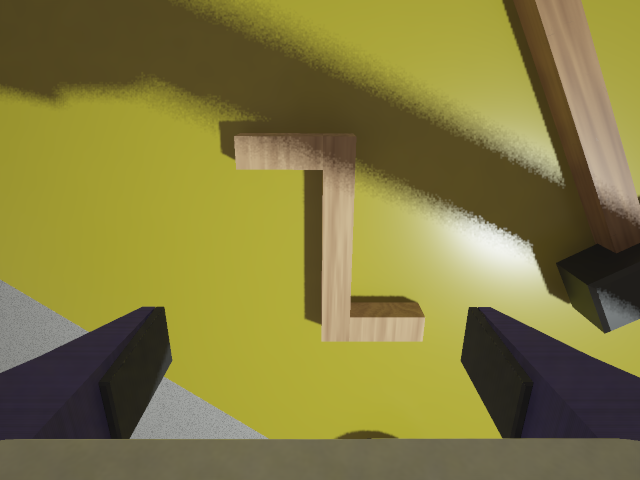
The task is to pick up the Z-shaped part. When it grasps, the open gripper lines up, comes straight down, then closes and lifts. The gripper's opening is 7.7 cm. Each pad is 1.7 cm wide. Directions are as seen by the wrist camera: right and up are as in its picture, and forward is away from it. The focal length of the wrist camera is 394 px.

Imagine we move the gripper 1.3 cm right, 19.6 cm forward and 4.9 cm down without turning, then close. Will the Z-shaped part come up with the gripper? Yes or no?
No

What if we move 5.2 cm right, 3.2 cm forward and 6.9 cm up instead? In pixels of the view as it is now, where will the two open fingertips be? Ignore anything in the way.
(357, 110) and (581, 111)
